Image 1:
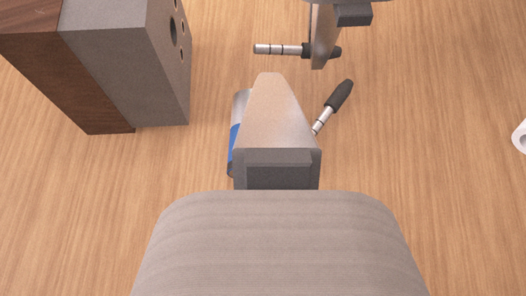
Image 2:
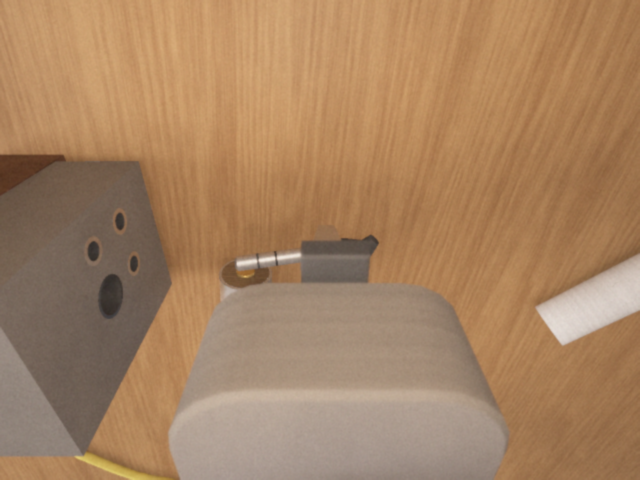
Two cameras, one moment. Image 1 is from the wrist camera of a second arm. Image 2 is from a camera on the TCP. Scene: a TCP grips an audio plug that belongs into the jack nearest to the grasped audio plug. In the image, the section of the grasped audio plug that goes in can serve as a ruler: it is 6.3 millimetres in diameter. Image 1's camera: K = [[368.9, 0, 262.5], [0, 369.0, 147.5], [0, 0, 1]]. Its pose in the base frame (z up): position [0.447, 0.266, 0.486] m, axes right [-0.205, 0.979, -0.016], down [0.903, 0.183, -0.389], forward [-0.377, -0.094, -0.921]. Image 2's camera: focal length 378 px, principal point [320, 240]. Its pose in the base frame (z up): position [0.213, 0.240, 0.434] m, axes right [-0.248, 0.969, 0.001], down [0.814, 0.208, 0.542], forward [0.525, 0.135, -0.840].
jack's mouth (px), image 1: [181, 54]
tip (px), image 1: [253, 48]
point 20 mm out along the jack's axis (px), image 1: [215, 52]
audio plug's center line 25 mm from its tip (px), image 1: [294, 50]
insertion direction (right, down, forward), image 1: [-1.00, 0.05, 0.00]
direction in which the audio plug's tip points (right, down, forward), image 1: [-0.98, 0.01, -0.18]
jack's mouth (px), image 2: [133, 263]
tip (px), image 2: [235, 263]
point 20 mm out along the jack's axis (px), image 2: [181, 263]
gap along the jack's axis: 43 mm
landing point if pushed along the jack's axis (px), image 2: [132, 263]
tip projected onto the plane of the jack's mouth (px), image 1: [181, 52]
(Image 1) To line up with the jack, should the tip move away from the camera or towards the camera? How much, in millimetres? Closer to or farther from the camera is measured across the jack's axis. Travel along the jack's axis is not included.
0 mm
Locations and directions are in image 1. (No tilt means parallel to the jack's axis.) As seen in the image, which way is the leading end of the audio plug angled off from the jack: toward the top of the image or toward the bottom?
top
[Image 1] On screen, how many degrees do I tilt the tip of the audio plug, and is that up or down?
5°, down
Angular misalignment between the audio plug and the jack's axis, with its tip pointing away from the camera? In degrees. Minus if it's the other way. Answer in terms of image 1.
-9
